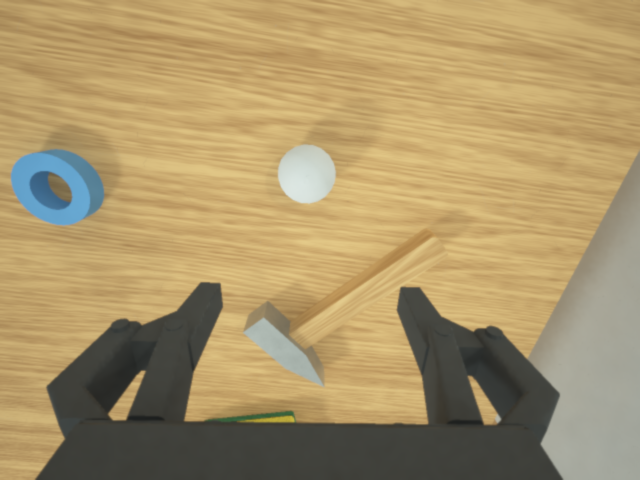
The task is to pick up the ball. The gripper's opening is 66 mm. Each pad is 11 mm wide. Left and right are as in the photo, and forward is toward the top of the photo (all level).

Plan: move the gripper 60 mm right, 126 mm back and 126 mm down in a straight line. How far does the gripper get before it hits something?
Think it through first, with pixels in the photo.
Path of the gripper's tip: (310, 297) to (381, 333)
Height above the table: 169 mm to 43 mm
Nothing is in the way.
Answer: All the way
